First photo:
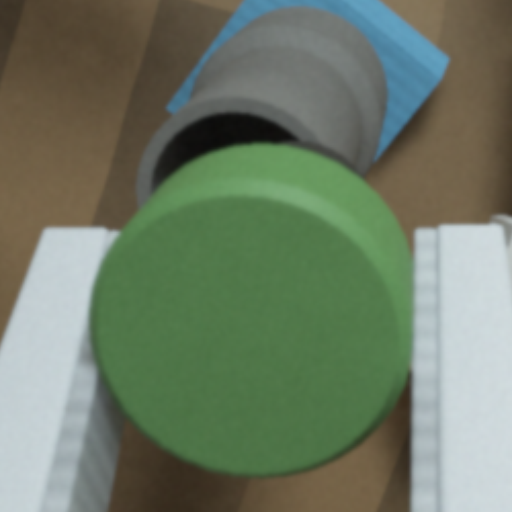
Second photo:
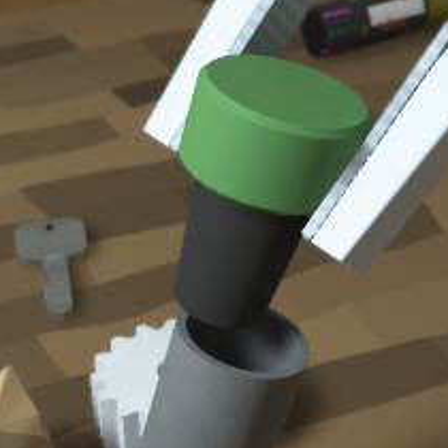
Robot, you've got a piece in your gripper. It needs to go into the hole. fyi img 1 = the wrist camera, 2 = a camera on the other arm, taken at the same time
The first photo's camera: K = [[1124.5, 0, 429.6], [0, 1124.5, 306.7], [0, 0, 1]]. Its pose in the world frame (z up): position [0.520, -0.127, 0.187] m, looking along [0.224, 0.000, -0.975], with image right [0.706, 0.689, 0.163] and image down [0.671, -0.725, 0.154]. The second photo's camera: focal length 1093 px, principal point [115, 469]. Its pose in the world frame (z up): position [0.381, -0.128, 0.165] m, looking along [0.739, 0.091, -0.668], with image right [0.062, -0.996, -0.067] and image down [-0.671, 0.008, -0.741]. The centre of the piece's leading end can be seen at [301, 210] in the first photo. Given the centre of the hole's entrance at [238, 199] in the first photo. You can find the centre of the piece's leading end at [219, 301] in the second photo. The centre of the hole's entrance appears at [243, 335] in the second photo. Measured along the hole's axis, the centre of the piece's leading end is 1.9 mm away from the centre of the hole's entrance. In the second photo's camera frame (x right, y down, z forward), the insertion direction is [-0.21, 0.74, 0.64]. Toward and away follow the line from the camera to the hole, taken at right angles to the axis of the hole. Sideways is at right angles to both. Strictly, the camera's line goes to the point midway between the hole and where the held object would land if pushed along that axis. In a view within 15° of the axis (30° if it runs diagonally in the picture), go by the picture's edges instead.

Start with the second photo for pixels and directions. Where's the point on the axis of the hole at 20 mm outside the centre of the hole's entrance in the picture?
[282, 225]

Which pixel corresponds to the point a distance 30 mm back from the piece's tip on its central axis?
[275, 127]

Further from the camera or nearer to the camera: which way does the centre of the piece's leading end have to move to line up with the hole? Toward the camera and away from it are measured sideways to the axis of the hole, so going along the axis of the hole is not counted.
Nearer

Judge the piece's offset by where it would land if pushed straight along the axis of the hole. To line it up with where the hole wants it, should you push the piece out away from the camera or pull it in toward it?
Pull in

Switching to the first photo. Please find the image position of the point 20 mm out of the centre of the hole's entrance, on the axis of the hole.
[202, 258]

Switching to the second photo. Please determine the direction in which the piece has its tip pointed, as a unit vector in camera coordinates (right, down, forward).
[-0.21, 0.74, 0.64]

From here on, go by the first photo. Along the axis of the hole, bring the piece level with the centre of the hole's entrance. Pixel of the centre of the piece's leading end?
[303, 205]

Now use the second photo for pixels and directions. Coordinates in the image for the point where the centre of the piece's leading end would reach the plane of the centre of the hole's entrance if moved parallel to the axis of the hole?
[216, 311]

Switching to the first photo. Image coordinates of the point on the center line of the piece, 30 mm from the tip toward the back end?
[259, 314]
